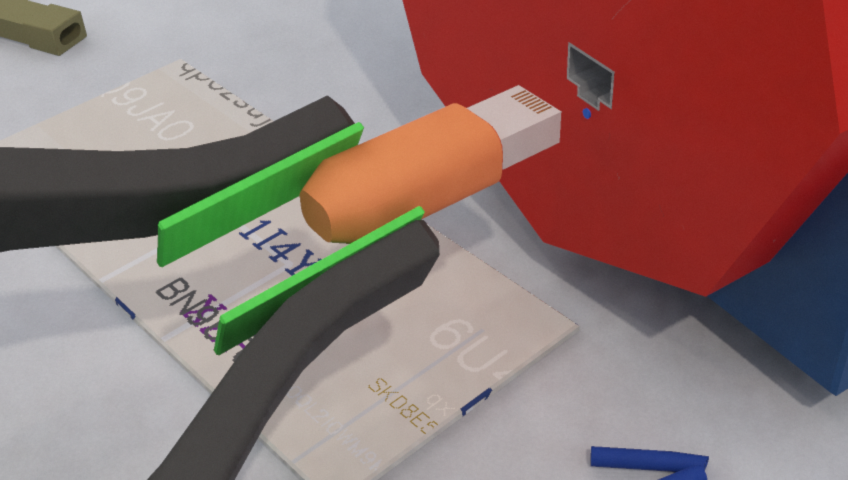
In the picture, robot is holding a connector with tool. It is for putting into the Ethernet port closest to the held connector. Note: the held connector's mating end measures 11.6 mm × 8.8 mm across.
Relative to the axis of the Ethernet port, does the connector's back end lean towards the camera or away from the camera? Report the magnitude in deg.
3.8 deg towards
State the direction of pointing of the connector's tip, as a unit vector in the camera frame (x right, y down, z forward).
[0.80, -0.40, 0.46]
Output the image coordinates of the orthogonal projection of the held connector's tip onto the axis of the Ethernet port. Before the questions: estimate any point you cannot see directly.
(539, 96)
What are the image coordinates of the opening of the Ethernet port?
(589, 75)
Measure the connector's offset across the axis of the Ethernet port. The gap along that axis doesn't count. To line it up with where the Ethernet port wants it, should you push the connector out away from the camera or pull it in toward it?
Pull in
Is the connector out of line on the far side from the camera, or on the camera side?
On the far side from the camera, 2.1 mm.
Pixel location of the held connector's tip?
(539, 113)
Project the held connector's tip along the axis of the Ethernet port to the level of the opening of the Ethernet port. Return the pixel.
(589, 91)
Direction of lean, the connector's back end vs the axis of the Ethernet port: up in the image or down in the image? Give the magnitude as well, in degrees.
1.2 deg down
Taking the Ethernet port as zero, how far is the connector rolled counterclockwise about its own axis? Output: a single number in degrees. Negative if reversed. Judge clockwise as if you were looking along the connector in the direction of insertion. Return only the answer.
0.5
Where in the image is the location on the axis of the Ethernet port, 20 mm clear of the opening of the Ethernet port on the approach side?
(503, 111)
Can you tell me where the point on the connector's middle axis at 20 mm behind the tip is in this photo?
(454, 152)
